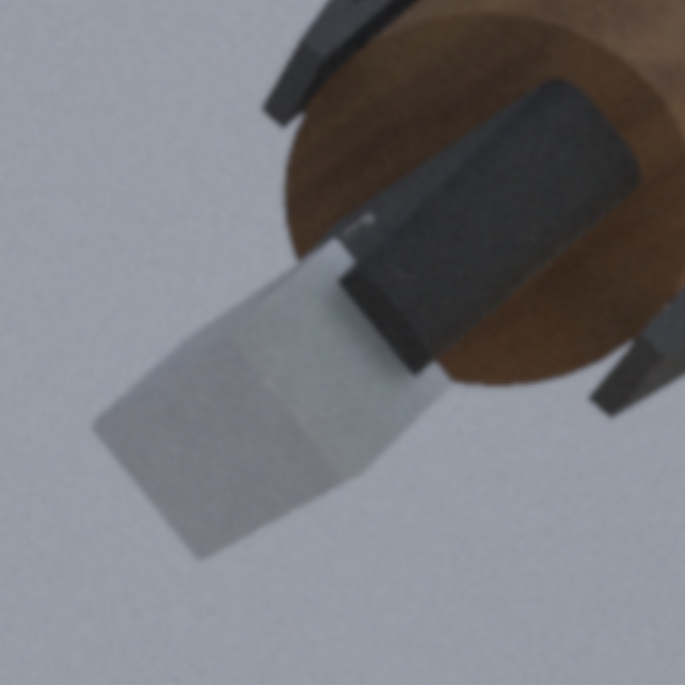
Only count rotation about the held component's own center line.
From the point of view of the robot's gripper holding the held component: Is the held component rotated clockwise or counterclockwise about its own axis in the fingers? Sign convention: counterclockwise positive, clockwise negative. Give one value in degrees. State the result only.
15

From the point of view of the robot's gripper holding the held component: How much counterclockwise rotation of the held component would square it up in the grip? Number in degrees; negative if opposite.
-15

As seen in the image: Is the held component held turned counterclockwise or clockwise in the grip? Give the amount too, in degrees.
Clockwise, 15°

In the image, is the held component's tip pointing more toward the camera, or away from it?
Toward
